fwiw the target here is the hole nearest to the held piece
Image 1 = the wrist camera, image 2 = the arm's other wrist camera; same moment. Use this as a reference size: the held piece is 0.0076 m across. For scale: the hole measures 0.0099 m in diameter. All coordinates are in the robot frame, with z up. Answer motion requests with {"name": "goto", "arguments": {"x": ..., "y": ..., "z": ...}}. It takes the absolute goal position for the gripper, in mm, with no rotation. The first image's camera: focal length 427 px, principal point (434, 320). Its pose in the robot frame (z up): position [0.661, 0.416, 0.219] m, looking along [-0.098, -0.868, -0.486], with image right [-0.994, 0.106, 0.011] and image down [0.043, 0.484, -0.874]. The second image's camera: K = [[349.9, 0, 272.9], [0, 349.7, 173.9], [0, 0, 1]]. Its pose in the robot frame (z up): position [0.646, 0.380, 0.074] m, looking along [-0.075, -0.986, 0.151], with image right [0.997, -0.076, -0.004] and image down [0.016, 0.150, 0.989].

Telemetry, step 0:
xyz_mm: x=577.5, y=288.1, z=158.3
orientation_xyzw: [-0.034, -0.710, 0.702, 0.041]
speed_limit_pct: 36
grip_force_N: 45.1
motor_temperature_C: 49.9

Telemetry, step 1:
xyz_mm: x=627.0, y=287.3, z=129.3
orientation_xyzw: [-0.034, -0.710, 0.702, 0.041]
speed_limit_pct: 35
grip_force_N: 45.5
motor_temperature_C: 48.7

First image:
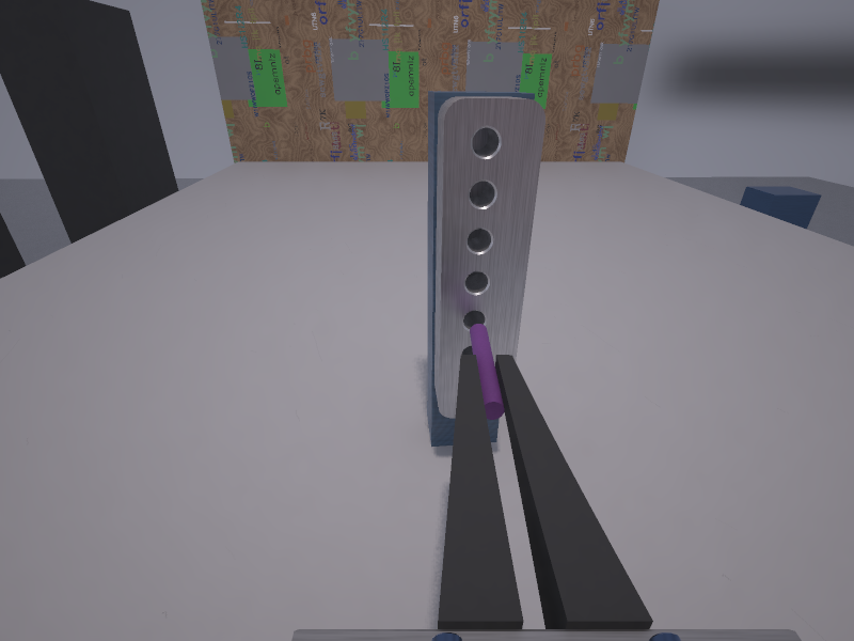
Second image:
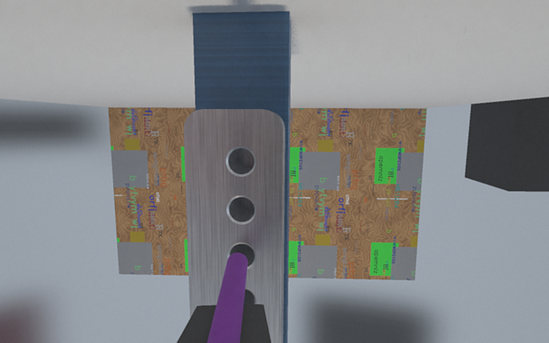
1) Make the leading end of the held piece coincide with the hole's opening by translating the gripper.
{"name": "goto", "arguments": {"x": 627.3, "y": 279.7, "z": 130.1}}

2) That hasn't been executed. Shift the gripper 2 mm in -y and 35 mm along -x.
{"name": "goto", "arguments": {"x": 592.0, "y": 285.3, "z": 129.3}}

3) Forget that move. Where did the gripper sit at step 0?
x=577.5, y=288.1, z=158.3
